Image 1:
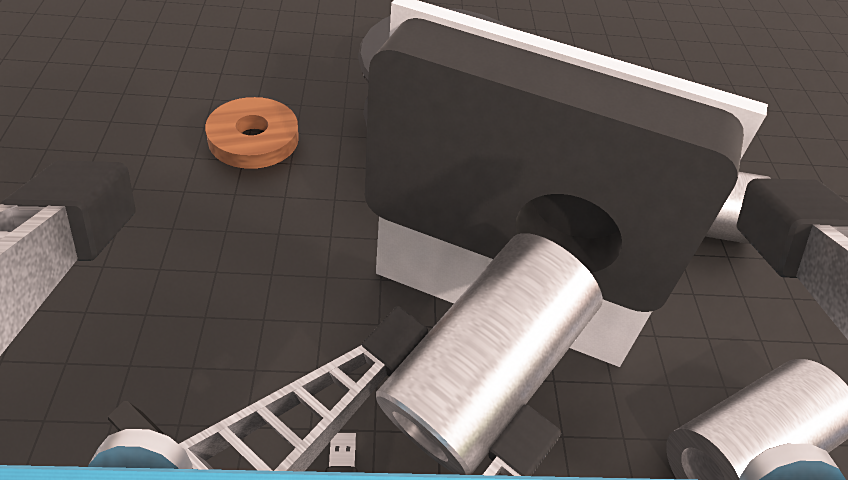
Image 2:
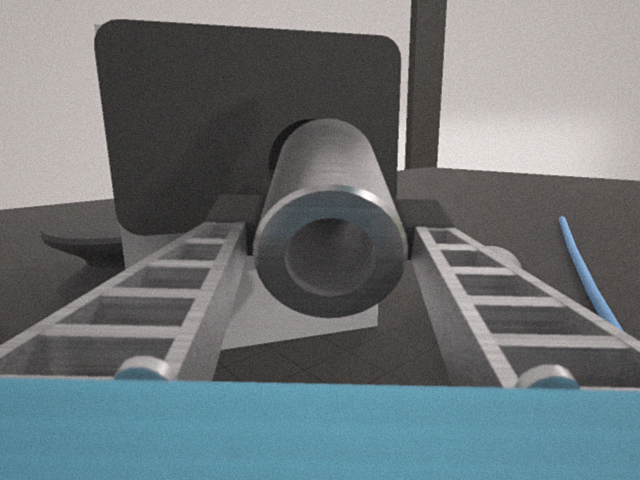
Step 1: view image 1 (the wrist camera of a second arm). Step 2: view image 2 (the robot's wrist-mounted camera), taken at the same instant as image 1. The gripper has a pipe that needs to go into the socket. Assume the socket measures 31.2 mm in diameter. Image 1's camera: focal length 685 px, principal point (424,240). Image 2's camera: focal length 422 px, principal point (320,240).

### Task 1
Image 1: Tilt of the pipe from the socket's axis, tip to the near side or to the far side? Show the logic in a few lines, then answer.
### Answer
If it were straight, the pipe would be seen about 49° from end-on
It's seen about 64° from end-on
Its rear end leans 64 - 49 = 15° to the far side, so its tip points to the near side
Answer: near side
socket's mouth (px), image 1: (567,235)
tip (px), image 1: (554,274)
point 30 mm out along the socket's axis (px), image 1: (539,311)
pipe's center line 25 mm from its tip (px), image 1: (499,340)
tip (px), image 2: (326,167)
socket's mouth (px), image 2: (312,164)
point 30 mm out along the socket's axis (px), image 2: (341,171)
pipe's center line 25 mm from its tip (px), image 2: (328,197)
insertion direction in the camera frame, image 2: [-0.30, -0.23, 0.93]
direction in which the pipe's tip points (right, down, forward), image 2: [0.00, -0.46, 0.89]
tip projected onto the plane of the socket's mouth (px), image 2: (312,164)
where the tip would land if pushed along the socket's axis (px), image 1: (568,235)
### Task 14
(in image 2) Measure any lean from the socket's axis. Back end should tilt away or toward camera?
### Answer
away
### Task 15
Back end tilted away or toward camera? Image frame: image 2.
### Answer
toward
